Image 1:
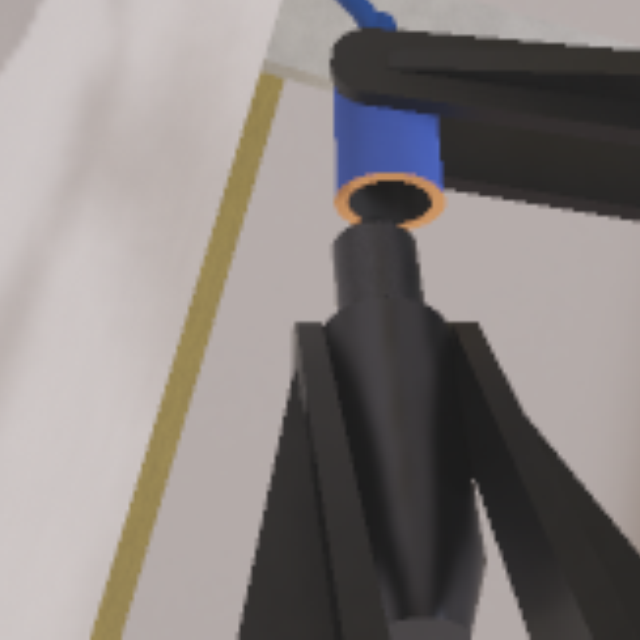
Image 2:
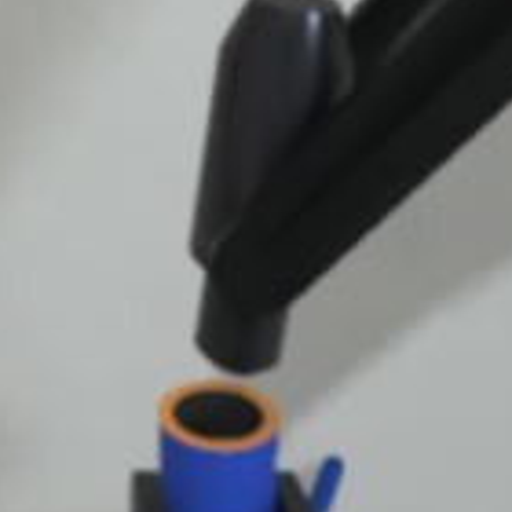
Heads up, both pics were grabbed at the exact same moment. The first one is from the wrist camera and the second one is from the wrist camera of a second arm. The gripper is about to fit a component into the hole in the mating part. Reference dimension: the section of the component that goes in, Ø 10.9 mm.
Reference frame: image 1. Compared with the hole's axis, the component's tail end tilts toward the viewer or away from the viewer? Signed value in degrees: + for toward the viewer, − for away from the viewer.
+7
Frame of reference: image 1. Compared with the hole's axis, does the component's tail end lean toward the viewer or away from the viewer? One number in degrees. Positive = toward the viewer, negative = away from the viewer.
+7
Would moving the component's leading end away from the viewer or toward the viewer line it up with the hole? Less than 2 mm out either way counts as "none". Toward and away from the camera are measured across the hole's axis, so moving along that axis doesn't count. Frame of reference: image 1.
Away
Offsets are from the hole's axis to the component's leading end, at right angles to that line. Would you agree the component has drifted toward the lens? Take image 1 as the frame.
Yes
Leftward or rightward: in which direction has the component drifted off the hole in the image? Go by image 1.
Leftward
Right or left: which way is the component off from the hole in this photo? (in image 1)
It's off to the left.
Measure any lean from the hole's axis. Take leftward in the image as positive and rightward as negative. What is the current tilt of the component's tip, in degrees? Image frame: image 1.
4°
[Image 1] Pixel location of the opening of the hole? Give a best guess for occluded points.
(389,202)
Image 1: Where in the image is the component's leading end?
(372,236)
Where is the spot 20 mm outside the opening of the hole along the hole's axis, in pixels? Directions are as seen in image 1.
(397,351)
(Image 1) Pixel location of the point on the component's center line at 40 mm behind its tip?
(411,566)
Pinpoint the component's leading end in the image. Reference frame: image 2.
(235,357)
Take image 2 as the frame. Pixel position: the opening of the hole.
(218,414)
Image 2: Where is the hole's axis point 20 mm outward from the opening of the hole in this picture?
(220,263)
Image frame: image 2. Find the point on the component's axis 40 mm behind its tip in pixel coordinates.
(286,56)
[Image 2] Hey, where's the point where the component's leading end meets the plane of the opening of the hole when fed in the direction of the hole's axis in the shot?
(234,402)
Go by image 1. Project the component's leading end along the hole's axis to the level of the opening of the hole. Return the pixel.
(370,193)
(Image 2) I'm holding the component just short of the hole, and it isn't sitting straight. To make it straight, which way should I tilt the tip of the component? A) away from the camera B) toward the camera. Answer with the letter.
B
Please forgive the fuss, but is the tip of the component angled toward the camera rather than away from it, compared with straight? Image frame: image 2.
No
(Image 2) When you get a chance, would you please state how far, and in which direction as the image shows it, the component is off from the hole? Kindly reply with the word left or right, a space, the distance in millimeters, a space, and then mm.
right 2.0 mm
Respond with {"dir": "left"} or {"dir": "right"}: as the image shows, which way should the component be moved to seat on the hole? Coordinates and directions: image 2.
{"dir": "left"}
